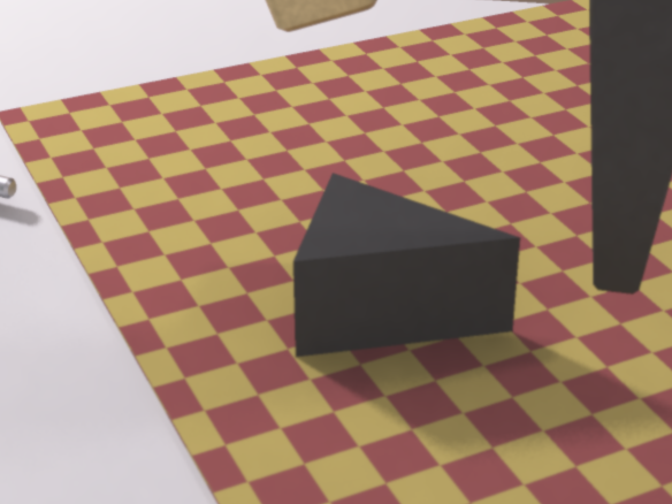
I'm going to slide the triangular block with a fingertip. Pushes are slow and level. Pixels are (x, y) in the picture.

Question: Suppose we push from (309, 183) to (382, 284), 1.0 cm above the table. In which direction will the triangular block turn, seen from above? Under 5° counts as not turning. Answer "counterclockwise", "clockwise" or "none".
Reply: counterclockwise
